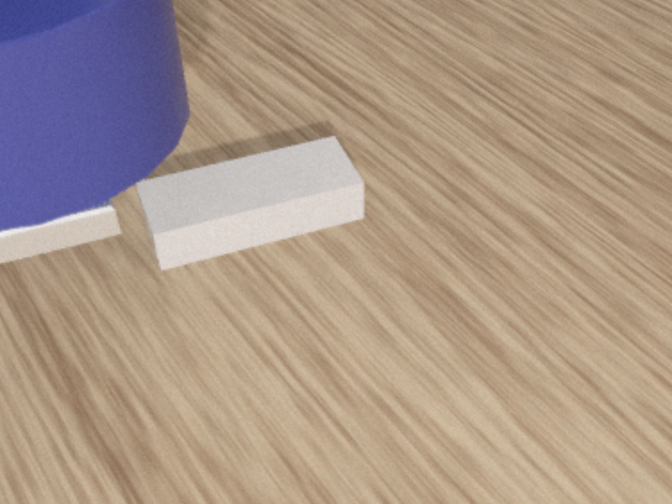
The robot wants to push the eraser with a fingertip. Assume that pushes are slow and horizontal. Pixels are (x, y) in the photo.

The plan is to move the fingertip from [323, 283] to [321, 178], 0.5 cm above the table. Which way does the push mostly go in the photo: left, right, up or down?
up

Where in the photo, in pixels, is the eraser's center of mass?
[251, 200]

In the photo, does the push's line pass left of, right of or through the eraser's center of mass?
Right of it

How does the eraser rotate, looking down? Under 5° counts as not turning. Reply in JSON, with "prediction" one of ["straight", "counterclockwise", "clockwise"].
{"prediction": "counterclockwise"}
